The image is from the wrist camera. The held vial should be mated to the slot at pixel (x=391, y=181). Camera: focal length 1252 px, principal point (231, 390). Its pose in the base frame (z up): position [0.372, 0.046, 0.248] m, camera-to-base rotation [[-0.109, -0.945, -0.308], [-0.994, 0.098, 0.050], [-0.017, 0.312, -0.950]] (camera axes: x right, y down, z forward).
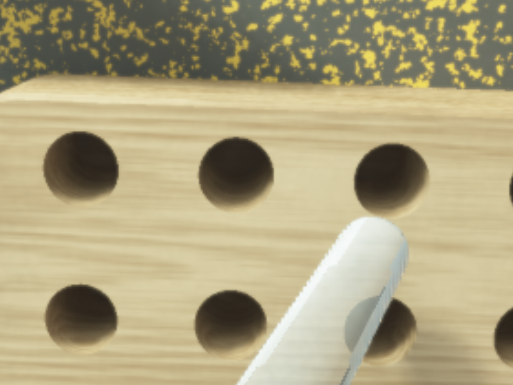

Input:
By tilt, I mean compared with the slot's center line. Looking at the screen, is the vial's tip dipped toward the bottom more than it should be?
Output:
No

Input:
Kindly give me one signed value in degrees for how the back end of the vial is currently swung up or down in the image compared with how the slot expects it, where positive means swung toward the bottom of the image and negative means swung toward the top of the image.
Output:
+5°

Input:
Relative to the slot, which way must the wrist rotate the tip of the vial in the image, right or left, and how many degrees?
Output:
Left, 15 degrees

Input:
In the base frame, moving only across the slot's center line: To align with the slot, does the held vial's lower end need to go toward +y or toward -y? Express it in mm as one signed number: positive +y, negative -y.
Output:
-4.6

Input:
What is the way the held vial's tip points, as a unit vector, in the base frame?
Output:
[0.06, -0.26, -0.96]

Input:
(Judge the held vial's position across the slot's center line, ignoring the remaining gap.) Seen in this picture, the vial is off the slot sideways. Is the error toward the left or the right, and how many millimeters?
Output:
Toward the left, 3.7 mm

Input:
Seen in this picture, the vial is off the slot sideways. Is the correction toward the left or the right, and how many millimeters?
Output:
Toward the right, 3.7 mm

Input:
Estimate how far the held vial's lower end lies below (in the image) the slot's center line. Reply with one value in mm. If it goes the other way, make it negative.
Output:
9.2

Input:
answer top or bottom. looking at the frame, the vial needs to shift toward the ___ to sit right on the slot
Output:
top
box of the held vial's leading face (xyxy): [341, 218, 406, 282]
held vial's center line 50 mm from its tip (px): (304, 369)
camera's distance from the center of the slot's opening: 20.9 cm
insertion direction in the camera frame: [0.02, -0.31, 0.95]
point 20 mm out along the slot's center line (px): (405, 202)
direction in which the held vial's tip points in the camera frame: [0.27, -0.39, 0.88]
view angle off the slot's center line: 11°

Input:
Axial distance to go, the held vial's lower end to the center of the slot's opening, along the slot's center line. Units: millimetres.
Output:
Can't tell exactly from nearly end-on: roughly 1 to 23 mm. A look from the side would help.
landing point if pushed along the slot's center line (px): (367, 237)
